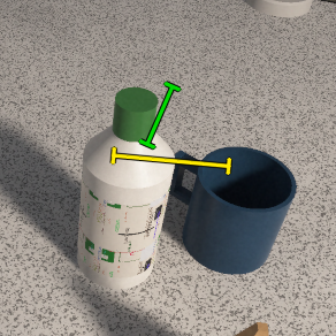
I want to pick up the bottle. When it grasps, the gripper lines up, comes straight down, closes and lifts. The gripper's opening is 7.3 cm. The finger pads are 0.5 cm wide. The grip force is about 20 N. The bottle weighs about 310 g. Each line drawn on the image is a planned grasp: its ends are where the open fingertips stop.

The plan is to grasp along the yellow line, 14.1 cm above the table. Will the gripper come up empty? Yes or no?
Yes
